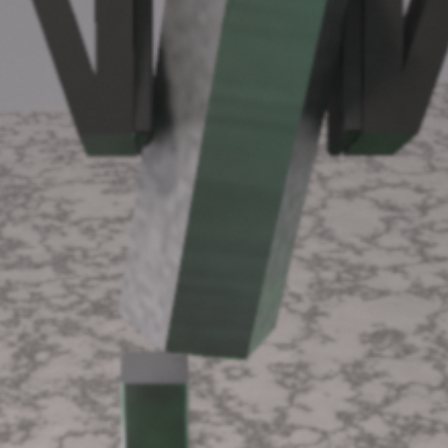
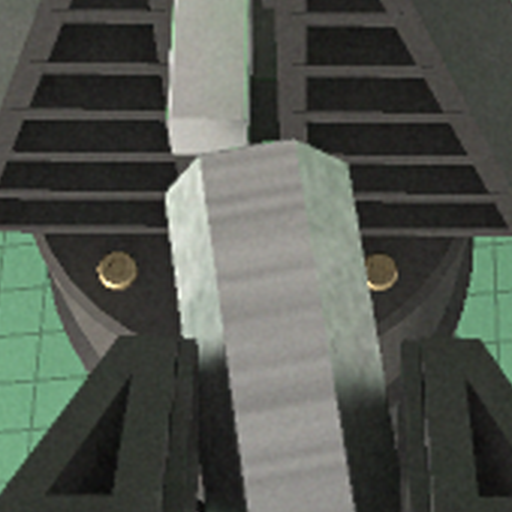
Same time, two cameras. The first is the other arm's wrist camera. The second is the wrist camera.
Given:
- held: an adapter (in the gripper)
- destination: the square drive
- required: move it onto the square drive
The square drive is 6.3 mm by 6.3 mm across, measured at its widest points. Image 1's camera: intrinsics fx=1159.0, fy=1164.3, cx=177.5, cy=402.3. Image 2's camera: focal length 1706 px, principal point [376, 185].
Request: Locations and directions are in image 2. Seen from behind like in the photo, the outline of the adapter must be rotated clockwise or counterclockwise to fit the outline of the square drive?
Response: clockwise

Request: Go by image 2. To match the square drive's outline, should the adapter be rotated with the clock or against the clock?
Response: with

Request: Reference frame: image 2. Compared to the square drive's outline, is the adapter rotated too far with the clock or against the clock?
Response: against

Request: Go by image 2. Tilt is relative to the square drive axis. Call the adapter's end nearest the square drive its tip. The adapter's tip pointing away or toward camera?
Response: toward

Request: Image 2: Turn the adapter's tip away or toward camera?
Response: away

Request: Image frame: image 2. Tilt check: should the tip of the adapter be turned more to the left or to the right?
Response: right

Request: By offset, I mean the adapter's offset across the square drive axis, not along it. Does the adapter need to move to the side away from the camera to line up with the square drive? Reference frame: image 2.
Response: Yes

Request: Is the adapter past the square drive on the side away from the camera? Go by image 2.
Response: No

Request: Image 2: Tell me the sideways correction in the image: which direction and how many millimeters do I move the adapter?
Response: Left, 4 mm

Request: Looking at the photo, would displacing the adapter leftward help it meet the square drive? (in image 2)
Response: Yes
